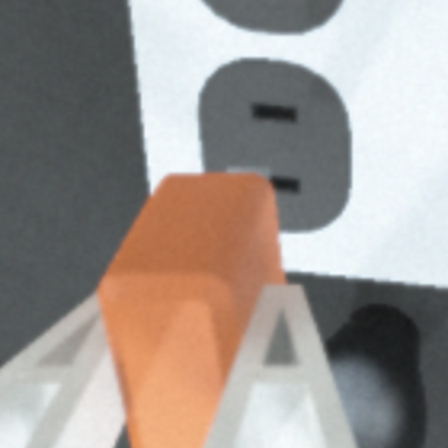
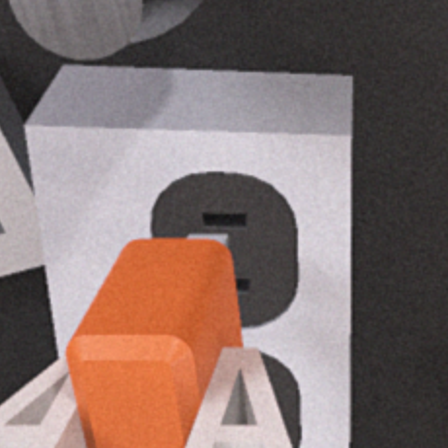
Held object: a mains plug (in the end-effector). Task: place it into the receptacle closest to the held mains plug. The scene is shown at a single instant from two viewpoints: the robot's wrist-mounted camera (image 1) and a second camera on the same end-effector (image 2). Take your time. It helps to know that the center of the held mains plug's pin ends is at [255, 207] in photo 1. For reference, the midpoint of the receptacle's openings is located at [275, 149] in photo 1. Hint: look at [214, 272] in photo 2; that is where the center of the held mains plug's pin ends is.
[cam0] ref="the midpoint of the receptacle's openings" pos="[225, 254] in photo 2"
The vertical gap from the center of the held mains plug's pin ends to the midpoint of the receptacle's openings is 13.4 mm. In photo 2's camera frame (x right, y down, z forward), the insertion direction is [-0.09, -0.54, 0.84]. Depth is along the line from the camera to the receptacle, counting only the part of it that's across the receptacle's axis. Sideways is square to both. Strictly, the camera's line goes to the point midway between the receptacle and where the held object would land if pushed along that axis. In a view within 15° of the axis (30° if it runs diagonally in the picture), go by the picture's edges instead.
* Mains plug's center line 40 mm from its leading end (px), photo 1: [193, 358]
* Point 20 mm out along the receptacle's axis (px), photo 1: [238, 207]
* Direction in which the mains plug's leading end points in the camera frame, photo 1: [0.00, -0.53, 0.85]
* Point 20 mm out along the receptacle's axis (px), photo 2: [213, 312]
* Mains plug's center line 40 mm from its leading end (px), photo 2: [155, 414]
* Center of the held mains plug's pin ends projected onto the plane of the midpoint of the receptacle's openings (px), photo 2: [222, 235]
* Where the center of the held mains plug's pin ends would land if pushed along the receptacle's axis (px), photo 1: [278, 169]
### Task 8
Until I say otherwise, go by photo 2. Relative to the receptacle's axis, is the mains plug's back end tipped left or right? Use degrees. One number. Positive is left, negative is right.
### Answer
5
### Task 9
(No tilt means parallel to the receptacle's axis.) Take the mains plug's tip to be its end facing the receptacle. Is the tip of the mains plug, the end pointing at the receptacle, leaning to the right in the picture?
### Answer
Yes
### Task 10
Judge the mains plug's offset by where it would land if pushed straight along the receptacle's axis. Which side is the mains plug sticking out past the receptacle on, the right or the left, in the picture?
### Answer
left
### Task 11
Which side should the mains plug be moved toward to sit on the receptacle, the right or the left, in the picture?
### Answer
right
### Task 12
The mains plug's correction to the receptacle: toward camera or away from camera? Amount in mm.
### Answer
Away from camera, 3.4 mm.
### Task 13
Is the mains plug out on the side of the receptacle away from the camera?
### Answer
No
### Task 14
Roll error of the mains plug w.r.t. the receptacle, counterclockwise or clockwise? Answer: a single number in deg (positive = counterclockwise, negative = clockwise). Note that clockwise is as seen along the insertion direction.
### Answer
4
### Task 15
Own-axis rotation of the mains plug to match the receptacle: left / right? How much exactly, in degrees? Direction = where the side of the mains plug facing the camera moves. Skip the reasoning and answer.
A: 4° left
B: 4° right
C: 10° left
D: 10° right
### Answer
B
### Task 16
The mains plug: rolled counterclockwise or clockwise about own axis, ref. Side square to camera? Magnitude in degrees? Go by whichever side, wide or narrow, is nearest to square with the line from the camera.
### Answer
Counterclockwise, 26°
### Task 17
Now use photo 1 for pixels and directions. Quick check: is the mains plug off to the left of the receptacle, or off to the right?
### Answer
It's off to the right.
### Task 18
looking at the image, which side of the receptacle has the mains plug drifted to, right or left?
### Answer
right
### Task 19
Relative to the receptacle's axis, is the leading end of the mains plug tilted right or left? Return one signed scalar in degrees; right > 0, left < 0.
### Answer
-5
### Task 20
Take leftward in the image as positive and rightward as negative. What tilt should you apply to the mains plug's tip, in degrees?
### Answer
-5°
